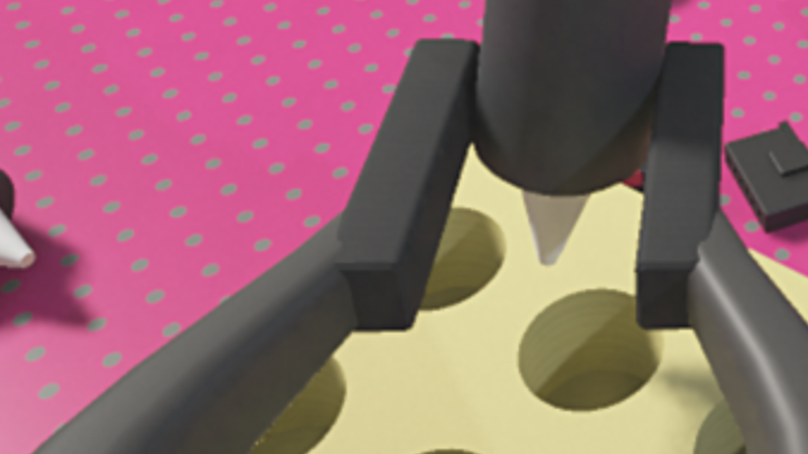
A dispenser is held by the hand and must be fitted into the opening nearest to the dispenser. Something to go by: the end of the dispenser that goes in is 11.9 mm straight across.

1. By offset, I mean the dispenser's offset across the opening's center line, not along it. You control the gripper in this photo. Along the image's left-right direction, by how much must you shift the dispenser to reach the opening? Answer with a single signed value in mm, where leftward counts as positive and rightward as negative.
-4 mm

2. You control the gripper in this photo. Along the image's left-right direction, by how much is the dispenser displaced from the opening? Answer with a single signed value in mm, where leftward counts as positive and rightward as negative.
+4 mm

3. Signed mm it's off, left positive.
4 mm

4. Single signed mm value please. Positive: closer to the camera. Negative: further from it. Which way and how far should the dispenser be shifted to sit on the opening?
3

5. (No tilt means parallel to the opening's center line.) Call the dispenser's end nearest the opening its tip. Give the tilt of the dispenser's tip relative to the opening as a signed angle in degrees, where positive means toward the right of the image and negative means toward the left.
-10°

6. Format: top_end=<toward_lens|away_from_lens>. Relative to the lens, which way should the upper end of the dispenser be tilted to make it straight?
top_end=toward_lens

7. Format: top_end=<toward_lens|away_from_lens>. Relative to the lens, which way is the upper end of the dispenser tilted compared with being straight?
top_end=away_from_lens

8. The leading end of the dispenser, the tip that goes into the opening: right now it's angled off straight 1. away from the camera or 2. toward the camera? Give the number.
2
